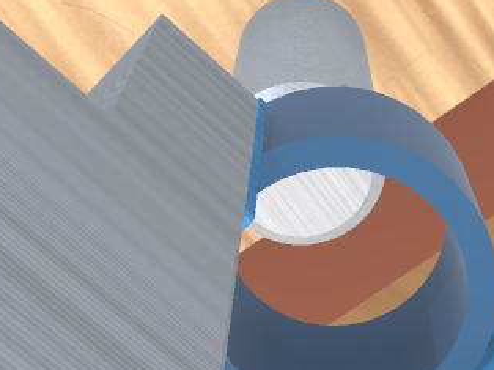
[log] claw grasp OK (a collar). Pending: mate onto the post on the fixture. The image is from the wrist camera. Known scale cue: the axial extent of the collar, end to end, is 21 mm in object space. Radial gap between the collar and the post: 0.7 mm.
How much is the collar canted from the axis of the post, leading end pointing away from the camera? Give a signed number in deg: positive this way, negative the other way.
2
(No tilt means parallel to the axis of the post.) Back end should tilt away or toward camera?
away
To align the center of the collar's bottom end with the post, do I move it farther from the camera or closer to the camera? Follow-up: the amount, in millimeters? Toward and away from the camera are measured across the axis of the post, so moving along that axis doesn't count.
4.3 mm farther
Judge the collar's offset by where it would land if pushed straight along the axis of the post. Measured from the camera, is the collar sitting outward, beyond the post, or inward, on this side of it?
Inward
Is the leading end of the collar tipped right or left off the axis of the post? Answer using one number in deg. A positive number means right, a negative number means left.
0
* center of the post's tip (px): (300, 169)
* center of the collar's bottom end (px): (334, 221)
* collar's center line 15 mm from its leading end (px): (336, 270)
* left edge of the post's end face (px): (228, 171)
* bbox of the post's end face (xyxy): [228, 100, 372, 236]
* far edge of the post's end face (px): (302, 236)
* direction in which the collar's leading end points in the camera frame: [-0.01, -0.22, 0.97]
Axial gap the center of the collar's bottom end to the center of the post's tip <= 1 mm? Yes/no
no
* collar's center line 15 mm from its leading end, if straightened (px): (337, 276)
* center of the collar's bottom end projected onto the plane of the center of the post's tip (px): (329, 138)
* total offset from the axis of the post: 5.9 mm
